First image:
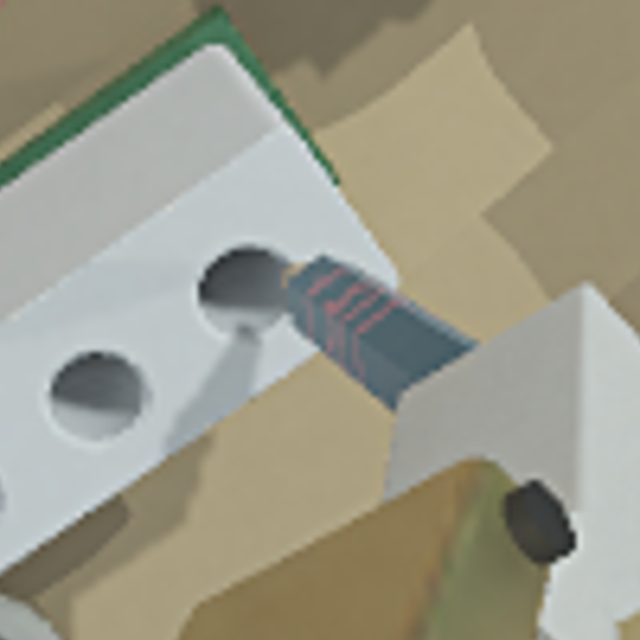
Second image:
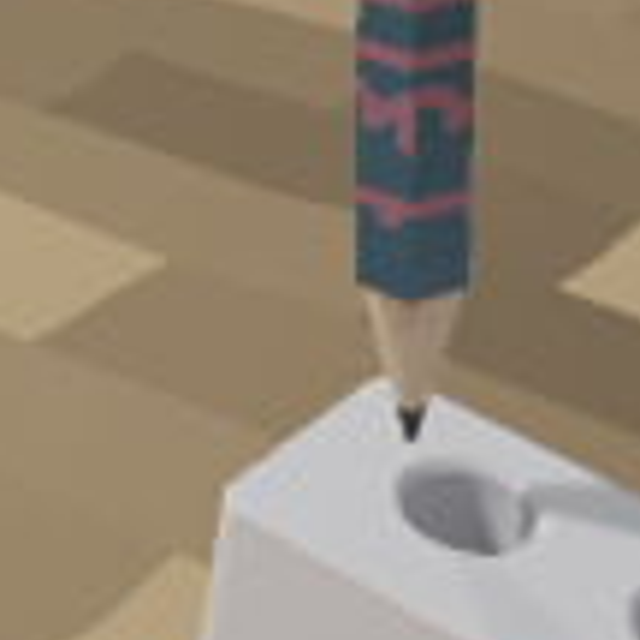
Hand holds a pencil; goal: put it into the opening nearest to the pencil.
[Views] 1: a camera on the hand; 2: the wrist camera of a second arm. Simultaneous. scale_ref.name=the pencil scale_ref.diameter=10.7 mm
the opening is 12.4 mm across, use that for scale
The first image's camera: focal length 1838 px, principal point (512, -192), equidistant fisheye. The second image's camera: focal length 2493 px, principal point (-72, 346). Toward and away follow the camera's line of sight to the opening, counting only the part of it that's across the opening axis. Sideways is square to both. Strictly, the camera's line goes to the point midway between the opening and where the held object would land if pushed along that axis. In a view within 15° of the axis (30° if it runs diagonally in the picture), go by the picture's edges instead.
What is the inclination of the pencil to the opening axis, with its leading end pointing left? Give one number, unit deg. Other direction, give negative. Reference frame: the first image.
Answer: 5.7
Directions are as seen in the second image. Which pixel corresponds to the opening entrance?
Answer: (472, 504)
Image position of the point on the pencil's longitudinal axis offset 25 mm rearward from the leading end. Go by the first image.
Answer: (342, 309)
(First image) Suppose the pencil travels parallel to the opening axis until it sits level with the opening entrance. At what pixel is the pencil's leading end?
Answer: (280, 256)
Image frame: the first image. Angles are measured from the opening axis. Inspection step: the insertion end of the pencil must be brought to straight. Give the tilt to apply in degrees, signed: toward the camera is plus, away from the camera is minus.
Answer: 7.1°
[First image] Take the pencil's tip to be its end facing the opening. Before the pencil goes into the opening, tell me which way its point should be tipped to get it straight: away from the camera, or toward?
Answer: Toward
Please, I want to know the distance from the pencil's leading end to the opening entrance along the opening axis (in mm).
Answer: 4.6
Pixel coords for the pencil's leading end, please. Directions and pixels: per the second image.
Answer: (410, 440)
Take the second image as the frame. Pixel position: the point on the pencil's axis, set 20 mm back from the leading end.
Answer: (413, 253)
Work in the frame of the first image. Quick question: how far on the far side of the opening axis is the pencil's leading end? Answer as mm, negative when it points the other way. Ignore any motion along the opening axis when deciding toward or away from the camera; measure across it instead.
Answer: -2.2
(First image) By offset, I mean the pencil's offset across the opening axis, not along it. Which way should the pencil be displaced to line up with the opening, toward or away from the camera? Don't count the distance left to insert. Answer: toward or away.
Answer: away
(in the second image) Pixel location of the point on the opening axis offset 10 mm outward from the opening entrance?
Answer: (493, 414)
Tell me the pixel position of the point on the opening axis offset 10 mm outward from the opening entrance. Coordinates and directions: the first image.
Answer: (263, 323)
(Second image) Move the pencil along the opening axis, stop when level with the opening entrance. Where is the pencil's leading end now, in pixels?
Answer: (402, 480)
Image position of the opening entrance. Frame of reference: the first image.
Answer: (247, 295)
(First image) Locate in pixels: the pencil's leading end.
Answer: (288, 268)
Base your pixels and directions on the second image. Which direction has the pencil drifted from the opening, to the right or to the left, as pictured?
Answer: It has drifted to the left.
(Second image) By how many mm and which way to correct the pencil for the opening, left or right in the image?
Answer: 6.5 mm right
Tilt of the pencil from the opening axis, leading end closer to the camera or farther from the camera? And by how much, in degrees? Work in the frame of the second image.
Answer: 3.4° farther
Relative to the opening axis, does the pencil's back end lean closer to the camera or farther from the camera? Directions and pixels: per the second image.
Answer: Closer
